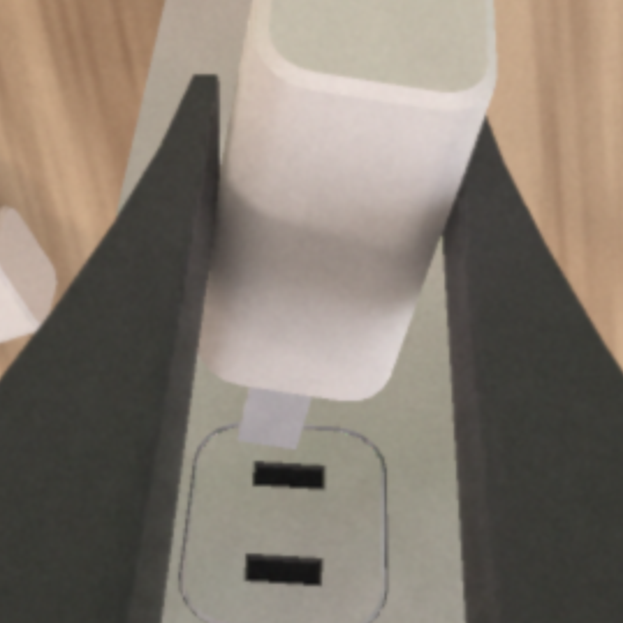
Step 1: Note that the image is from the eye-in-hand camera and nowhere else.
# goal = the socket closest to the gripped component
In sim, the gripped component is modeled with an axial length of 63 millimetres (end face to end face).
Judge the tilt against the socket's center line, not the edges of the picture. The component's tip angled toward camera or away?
away
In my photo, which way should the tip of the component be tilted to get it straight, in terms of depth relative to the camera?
Toward the camera
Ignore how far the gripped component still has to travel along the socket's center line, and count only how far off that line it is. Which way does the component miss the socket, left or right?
left
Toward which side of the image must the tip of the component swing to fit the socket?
Right
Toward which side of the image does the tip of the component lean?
Left
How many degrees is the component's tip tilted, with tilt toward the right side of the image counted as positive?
-7.9°
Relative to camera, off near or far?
Far
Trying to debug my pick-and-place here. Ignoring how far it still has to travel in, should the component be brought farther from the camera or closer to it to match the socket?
Closer
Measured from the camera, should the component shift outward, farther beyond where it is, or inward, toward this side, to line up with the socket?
Inward
